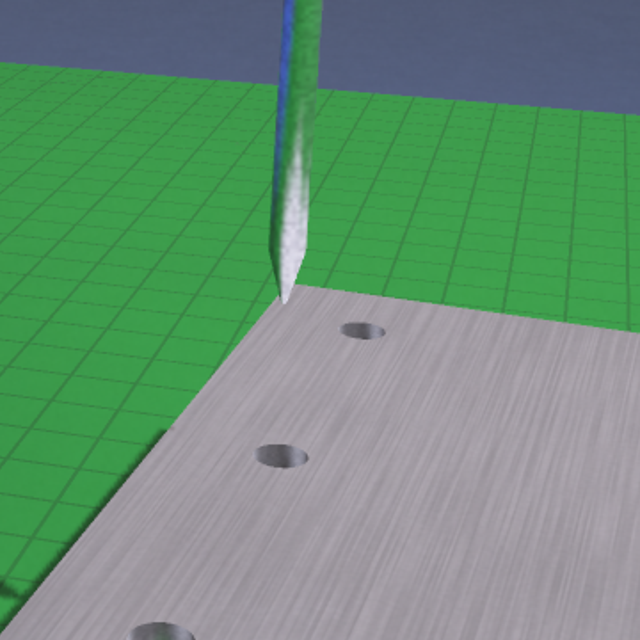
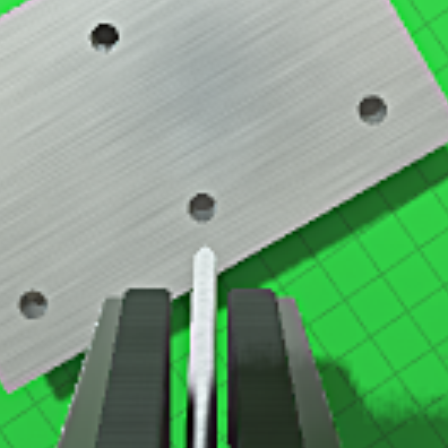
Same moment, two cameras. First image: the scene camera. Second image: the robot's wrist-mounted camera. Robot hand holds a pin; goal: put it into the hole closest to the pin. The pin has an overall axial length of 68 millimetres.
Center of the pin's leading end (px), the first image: (283, 302)
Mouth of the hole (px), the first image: (280, 455)
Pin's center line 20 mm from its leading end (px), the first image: (294, 133)
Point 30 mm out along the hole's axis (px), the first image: (294, 213)
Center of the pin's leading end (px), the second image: (205, 246)
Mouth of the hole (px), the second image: (202, 207)
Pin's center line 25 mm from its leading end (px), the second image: (204, 310)
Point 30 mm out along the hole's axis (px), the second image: (201, 269)
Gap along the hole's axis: 19.4 mm
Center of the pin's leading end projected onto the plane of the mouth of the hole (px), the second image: (205, 209)
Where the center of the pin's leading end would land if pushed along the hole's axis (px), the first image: (274, 456)
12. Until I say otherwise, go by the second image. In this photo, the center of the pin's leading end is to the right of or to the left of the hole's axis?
Right
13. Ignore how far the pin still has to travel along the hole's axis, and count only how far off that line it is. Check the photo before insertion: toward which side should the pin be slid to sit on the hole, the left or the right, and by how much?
The left, 0.7 mm
